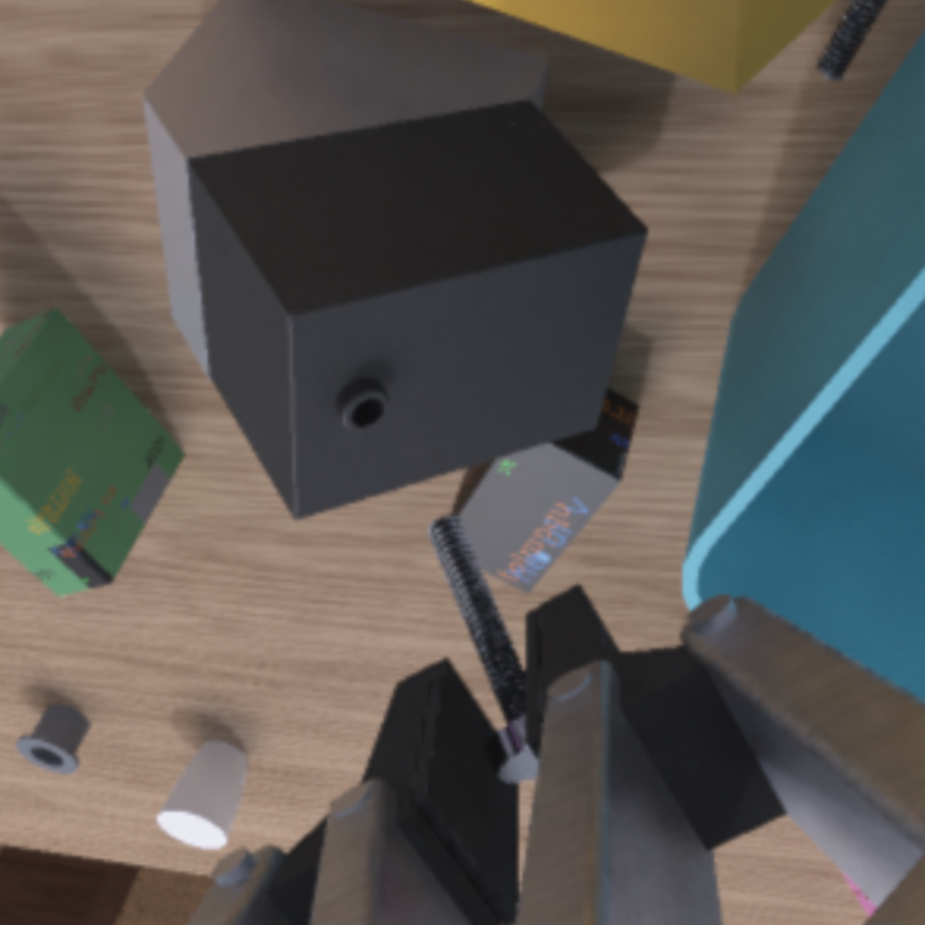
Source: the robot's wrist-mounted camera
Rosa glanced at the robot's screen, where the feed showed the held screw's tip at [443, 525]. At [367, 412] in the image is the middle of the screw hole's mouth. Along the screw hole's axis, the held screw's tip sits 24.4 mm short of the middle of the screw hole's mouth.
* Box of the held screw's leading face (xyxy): [426, 513, 460, 535]
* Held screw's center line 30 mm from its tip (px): [523, 715]
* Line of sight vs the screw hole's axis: 49°
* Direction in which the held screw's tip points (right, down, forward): [-0.36, -0.86, 0.37]
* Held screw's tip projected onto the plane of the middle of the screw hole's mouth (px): [364, 406]
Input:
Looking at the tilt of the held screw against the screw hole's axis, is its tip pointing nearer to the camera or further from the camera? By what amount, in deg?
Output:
Nearer, 2°
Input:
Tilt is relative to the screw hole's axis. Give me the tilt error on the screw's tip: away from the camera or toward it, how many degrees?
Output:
Toward the camera, 2°
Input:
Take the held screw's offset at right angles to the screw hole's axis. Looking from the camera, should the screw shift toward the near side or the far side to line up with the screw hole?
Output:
Far side
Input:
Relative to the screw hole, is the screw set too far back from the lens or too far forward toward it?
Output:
Too far forward toward the lens, 1.5 mm.
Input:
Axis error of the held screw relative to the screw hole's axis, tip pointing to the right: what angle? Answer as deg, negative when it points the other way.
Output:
+10
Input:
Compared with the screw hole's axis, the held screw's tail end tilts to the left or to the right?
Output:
Left
